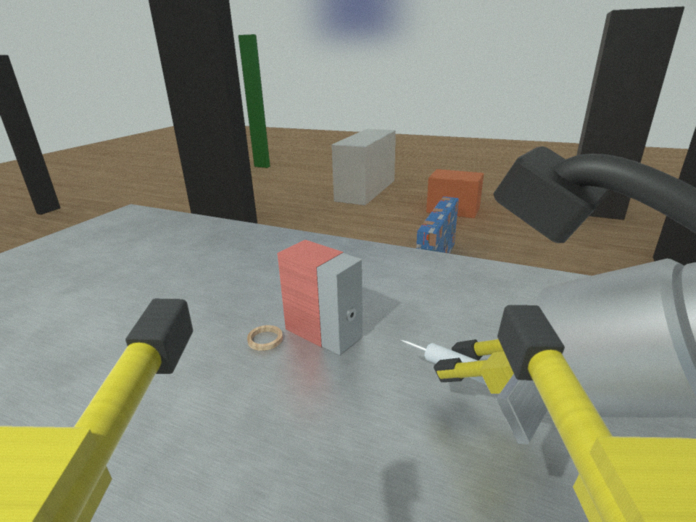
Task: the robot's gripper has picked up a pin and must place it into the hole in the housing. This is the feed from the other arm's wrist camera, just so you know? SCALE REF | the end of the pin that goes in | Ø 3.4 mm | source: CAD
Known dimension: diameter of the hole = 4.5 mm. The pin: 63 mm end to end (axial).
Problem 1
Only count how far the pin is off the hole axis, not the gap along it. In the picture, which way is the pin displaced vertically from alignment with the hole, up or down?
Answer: Down

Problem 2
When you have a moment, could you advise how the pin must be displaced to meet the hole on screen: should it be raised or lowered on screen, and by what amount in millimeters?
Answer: Raised, 2.7 mm

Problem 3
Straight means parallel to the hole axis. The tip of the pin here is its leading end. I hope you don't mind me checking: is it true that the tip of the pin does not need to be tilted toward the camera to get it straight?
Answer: Yes

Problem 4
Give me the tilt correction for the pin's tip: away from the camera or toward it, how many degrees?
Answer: Away from the camera, 12.2°
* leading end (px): (400, 339)
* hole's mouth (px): (352, 314)
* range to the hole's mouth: 32.1 cm
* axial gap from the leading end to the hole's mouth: 44.0 mm
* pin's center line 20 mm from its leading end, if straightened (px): (426, 351)
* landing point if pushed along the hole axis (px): (350, 318)
